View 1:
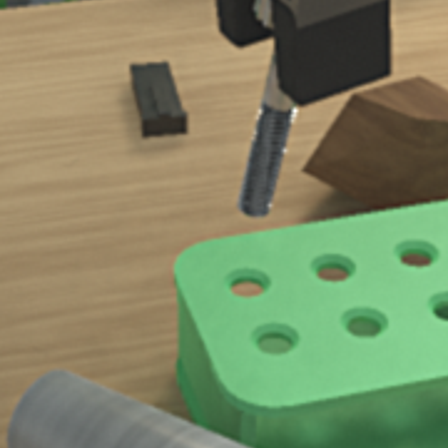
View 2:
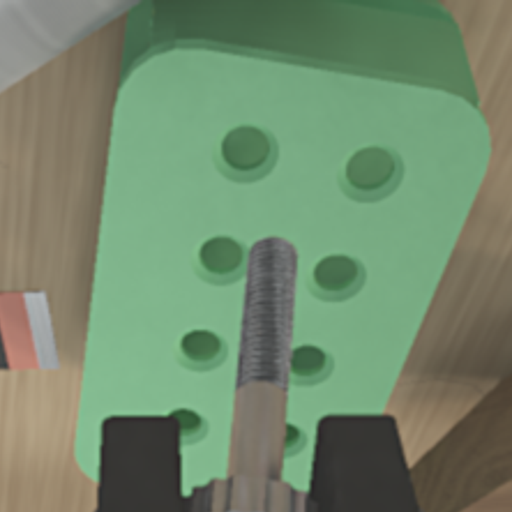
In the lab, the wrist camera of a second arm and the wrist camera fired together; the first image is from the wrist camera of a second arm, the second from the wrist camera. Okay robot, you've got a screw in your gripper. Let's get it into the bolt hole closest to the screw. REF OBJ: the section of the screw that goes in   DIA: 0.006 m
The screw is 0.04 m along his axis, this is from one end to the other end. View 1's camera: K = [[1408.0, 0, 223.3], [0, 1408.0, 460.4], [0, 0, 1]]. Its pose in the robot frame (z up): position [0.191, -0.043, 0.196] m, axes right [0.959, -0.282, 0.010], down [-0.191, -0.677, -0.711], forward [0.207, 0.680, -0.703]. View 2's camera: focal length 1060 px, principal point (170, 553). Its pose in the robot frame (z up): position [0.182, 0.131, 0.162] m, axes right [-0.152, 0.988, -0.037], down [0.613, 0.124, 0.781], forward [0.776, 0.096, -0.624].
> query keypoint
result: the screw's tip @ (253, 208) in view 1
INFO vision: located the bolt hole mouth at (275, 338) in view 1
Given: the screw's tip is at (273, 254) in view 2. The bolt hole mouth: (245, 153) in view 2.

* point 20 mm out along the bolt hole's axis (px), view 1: (279, 250)
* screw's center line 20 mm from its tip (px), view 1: (277, 107)
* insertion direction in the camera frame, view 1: [-0.01, 0.71, 0.70]
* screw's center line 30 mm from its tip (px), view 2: (255, 465)
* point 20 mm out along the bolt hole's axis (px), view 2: (246, 240)
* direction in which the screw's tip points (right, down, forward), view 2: [0.11, -0.87, 0.49]
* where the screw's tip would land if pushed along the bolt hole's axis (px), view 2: (268, 126)
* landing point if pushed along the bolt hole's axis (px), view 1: (249, 335)

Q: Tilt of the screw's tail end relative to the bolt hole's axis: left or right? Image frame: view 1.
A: right

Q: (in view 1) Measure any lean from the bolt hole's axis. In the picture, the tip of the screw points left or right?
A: left

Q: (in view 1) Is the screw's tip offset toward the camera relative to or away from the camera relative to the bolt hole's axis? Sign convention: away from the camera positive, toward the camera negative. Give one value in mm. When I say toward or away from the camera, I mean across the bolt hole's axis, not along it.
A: 0.7

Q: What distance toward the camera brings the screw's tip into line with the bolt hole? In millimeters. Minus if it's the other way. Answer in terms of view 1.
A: 0.7

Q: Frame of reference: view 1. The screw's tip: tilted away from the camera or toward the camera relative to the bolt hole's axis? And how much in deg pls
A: toward, 1 deg

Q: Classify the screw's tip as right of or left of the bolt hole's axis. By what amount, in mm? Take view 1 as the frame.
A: left, 4.8 mm

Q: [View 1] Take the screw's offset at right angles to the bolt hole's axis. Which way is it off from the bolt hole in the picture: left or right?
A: Left
